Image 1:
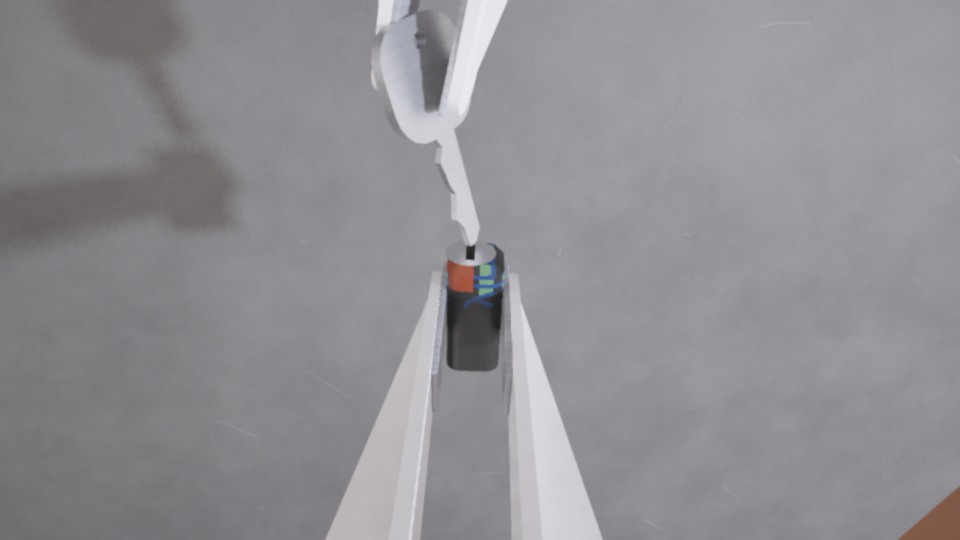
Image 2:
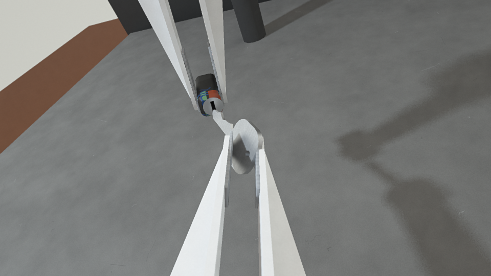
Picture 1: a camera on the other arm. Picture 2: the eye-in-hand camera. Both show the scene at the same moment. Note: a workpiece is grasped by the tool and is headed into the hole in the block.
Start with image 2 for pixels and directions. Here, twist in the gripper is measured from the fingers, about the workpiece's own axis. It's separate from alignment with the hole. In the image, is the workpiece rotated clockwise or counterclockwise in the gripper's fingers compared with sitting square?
clockwise
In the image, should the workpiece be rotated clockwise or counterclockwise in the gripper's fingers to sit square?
counterclockwise
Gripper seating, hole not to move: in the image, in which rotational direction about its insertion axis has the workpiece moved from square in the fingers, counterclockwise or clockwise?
Clockwise
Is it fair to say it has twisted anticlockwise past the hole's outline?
No
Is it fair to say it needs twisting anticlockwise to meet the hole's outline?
Yes
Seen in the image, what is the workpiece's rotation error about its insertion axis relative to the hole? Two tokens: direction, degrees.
clockwise 36
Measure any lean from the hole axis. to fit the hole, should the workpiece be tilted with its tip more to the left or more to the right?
right
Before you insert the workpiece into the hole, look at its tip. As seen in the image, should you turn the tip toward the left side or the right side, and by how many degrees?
The right side, 15 degrees
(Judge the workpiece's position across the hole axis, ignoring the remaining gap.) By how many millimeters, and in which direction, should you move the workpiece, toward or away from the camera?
3 mm toward the camera
